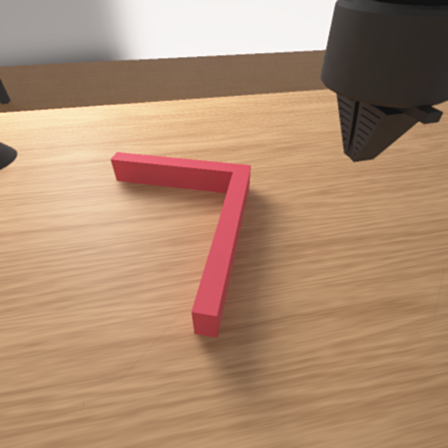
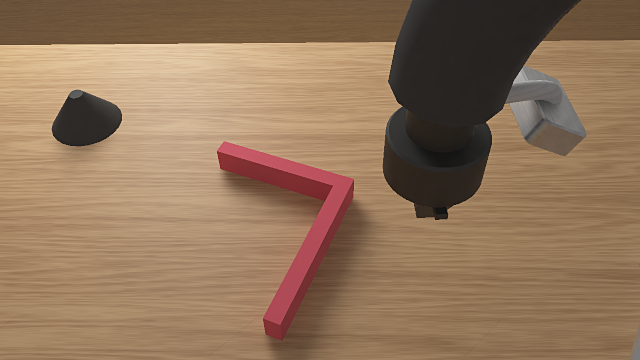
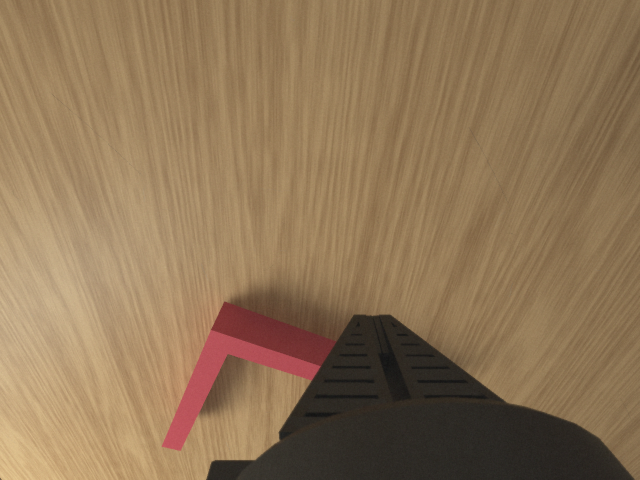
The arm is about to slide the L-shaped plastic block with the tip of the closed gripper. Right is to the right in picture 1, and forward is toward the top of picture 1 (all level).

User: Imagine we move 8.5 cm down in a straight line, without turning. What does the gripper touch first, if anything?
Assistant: The table
